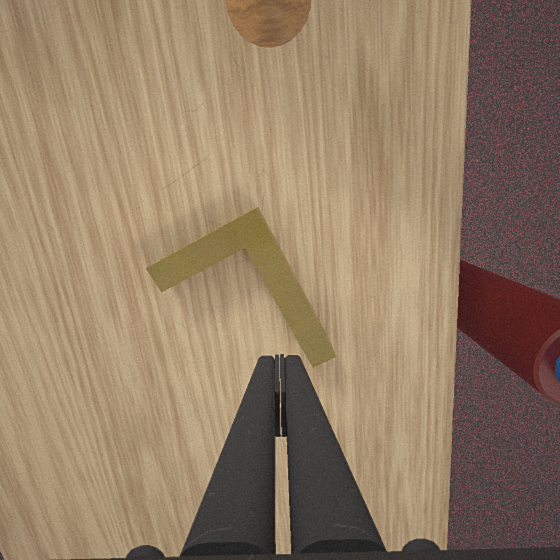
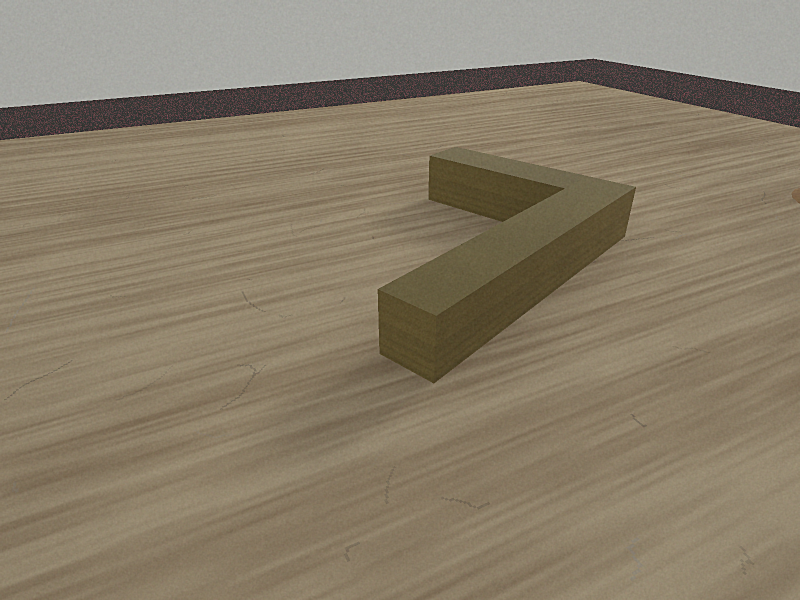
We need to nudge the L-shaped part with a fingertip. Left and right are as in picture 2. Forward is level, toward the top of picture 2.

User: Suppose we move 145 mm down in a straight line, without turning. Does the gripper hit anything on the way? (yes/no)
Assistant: no
